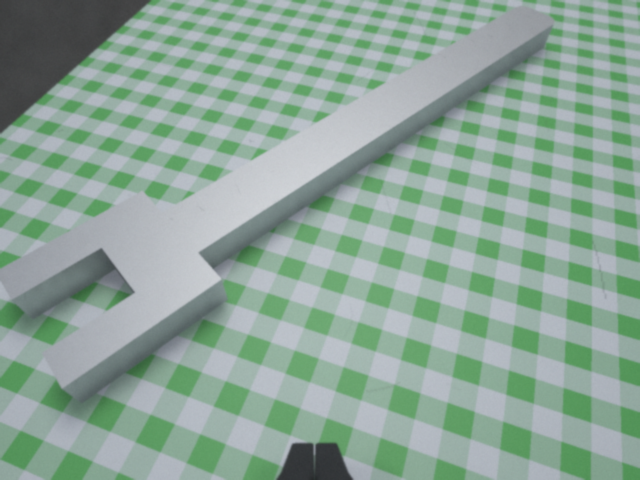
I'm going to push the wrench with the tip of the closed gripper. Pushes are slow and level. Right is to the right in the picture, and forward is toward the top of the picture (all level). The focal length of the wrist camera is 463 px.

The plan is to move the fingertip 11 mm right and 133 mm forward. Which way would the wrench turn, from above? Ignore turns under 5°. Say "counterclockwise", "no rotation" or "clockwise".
no rotation

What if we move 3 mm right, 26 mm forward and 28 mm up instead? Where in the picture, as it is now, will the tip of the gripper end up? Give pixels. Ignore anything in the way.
(326, 331)

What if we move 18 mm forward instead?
(315, 393)

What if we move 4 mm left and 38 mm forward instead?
(302, 335)

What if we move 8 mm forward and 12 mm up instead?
(314, 419)
